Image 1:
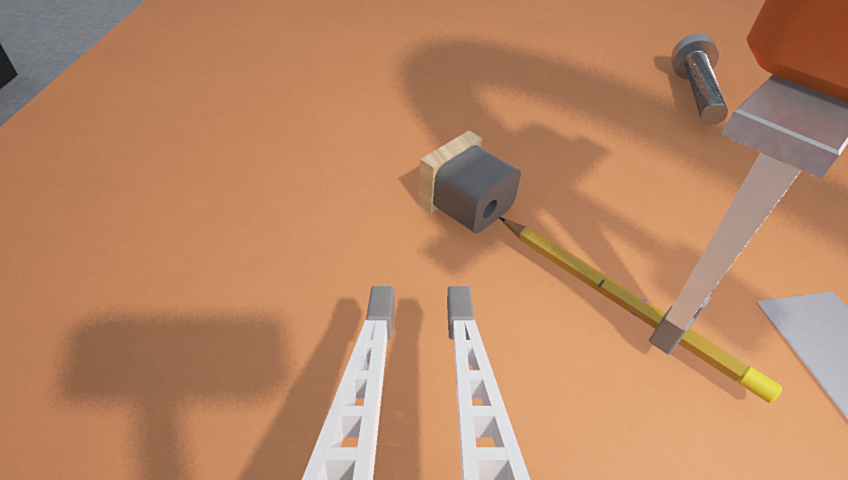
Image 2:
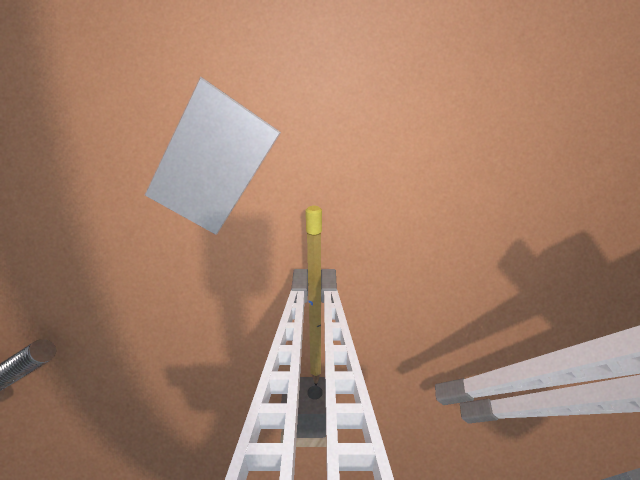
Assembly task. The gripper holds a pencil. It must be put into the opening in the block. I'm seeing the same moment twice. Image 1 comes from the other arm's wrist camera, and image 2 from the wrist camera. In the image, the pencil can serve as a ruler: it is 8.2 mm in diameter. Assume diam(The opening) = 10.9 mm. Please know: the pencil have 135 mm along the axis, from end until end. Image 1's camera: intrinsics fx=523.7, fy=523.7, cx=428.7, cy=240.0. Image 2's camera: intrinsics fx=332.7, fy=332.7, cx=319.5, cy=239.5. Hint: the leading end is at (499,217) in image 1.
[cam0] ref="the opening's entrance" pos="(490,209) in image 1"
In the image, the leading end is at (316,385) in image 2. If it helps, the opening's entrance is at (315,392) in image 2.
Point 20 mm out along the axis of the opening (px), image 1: (521,229)
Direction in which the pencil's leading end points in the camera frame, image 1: [-0.72, -0.52, 0.45]
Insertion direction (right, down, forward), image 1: [-0.72, -0.52, 0.46]
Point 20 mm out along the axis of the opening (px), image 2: (314,373)
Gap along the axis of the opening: 6.6 mm
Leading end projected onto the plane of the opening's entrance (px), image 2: (316,391)
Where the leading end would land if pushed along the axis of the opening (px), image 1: (488,210)
